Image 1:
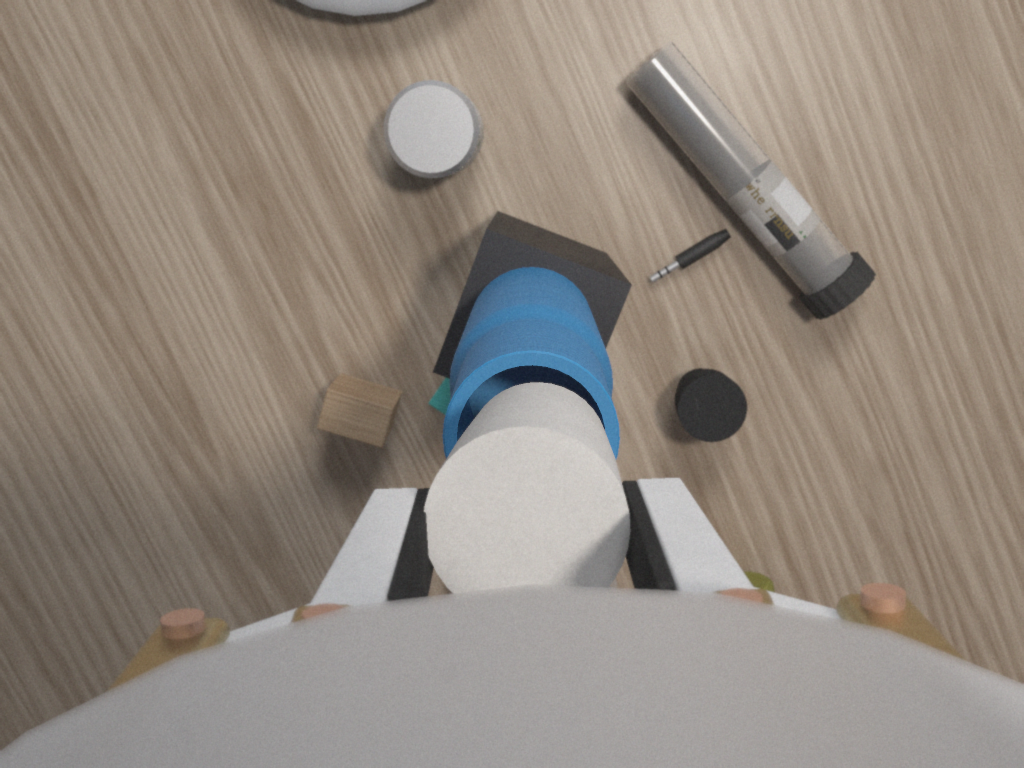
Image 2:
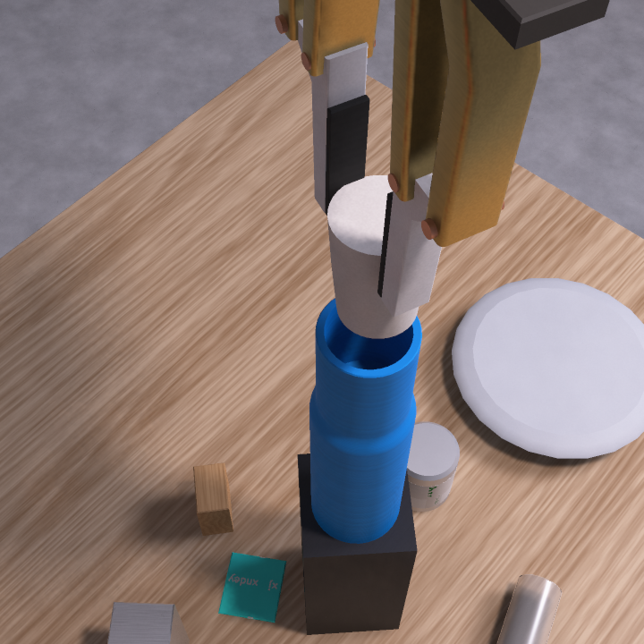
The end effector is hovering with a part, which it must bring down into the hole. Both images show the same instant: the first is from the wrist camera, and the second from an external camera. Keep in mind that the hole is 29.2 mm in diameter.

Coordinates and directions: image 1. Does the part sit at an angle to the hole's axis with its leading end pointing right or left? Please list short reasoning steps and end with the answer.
Leading end at [537, 450]
30 mm back along its center line: [530, 501]
If it were straight, that would be at [538, 501]
The difference has a component of 8.8 px left
At about 6.44 px/mm, that's 8.8 / 6.44 = 1.4 mm
Its back end leans asin(1.4 / 30) = 3° that way, so its leading end points right
Answer: right
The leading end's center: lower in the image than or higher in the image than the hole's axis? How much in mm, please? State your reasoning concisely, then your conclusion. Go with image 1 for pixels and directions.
Leading end at [537, 450], hole at [531, 438]
Gap along the axis ≈ 15.4 mm
Pushed straight in, it lands at [537, 430]
Its miss has a component of 8.3 px toward the top of the picture
Scale that way ≈ 4.94 px/mm
Offset = 8.3 / 4.94 = 1.7 mm
Answer: higher, 1.7 mm
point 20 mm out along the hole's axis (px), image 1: [531, 466]
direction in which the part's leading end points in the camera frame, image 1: [0.06, -0.20, 0.98]
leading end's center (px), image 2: [377, 305]
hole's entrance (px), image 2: [368, 331]
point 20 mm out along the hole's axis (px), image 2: [371, 295]
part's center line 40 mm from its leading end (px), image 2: [381, 219]
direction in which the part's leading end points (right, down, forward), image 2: [0.02, 0.58, 0.81]
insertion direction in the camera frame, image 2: [0.00, 0.55, 0.84]
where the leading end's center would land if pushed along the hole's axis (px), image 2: [374, 332]
